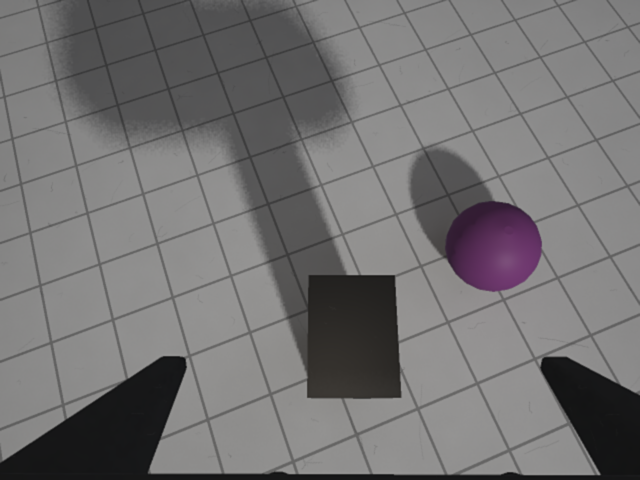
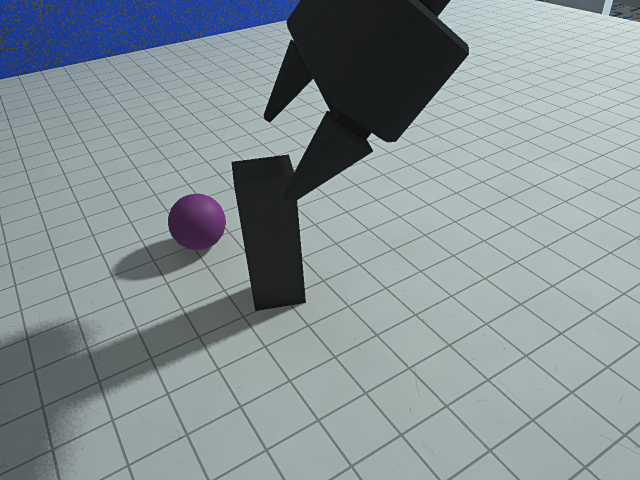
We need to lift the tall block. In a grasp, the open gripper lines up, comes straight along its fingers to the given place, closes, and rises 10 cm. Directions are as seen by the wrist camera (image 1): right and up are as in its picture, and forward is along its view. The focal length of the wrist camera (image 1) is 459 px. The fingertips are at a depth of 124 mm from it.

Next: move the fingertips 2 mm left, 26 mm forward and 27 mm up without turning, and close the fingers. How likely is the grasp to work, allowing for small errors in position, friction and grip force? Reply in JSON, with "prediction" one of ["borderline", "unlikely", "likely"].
{"prediction": "borderline"}
